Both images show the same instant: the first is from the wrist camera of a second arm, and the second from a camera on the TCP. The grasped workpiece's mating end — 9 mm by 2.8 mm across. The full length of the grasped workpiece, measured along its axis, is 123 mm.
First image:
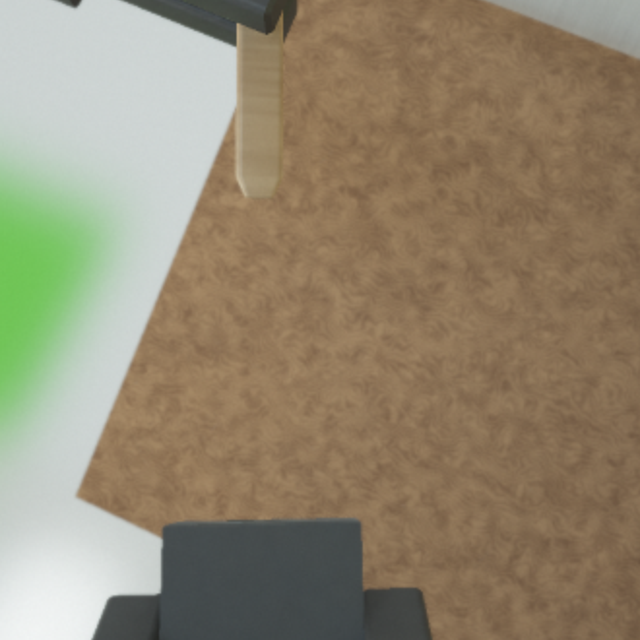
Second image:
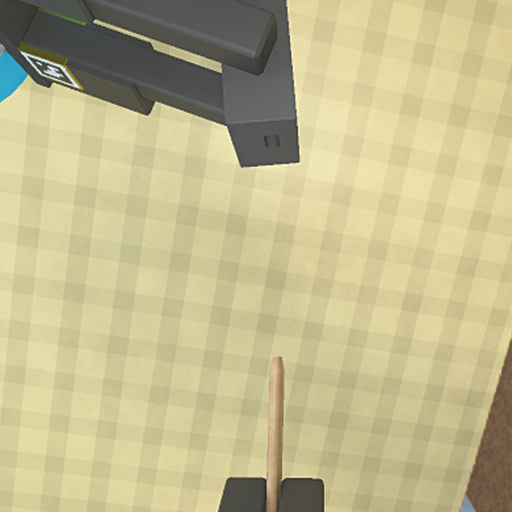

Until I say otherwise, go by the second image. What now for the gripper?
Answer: Swing the grasped workpiece's rear end 6° right, pivoting on its leading end. Roll it 7° clockwise, as seen from its rear end. Shift the grasped workpiece 3.2 mm right and 1.4 mm closer to the camera. Then push it straight in.
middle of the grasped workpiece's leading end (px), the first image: x=259, y=197
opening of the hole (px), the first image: x=252, y=520
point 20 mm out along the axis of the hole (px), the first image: x=253, y=409
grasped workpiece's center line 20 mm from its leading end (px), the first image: x=259, y=95
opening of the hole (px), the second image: x=272, y=141
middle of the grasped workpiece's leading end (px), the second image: x=277, y=356
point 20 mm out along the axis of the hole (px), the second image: x=277, y=210
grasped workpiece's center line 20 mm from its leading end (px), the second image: x=275, y=434
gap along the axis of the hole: 59.9 mm
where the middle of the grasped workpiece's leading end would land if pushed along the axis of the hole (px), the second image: x=261, y=144
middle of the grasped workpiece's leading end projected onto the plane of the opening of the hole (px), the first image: x=258, y=521

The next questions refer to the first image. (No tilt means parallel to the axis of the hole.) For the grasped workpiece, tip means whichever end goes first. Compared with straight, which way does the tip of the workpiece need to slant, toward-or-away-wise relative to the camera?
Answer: Toward the camera

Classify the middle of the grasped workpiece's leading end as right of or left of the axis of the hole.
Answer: right

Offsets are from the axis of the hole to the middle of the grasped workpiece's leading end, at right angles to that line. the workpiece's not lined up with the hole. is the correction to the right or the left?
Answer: to the left
